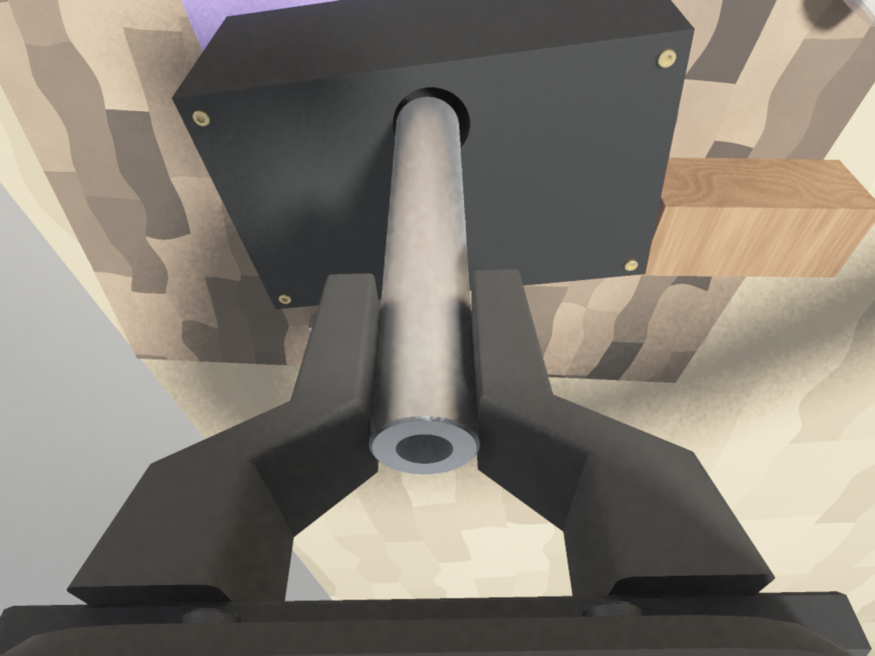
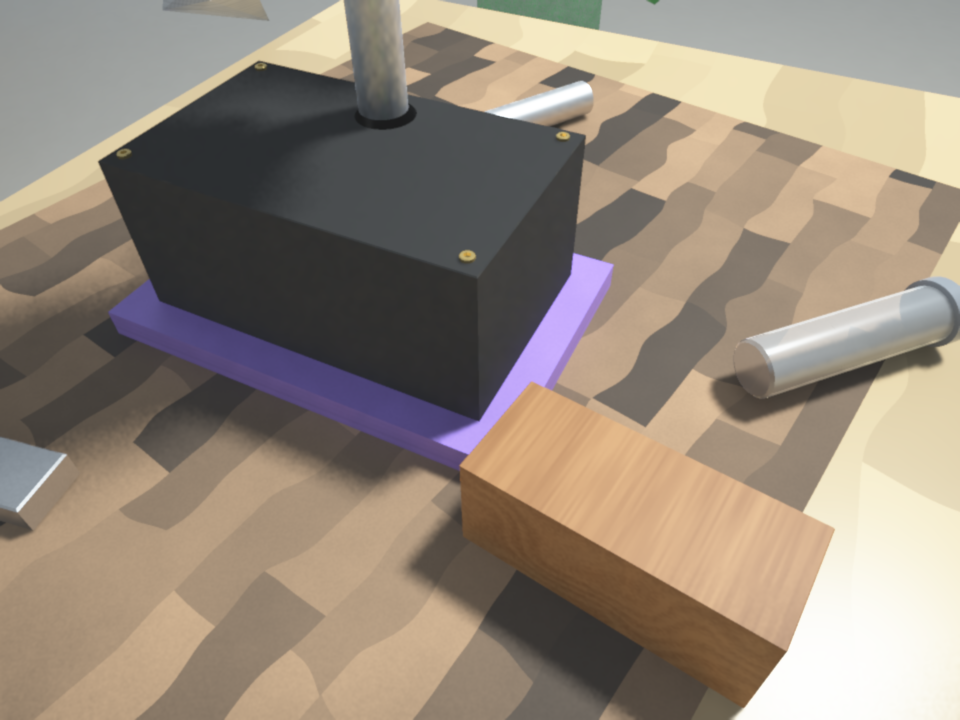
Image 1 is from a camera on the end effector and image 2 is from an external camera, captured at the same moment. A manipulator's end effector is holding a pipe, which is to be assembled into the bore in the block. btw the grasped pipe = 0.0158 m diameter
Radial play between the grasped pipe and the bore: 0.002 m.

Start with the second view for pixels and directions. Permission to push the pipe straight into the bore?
Yes. It's lined up and straight, so guide it straight in.
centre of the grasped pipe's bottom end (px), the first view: (427, 127)
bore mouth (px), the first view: (431, 125)
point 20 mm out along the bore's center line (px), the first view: (431, 168)
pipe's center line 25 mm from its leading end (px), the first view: (427, 183)
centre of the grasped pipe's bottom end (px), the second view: (383, 107)
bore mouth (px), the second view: (385, 114)
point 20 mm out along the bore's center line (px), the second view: (378, 51)
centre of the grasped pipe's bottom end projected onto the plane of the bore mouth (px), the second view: (384, 113)
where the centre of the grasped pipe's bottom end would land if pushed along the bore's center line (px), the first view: (427, 124)
